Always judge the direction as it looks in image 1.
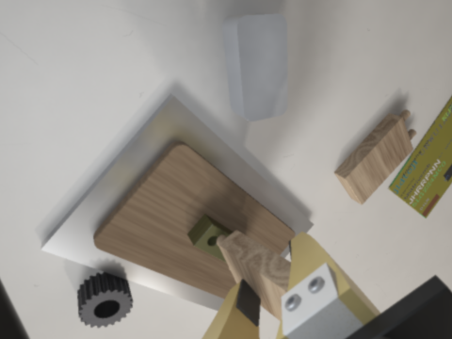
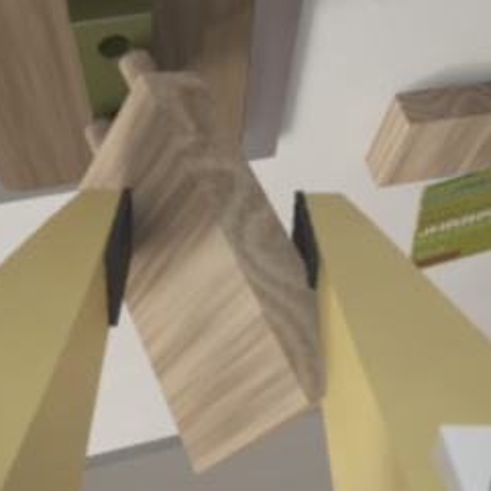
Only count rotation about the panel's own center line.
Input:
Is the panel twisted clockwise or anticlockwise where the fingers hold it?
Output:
Clockwise
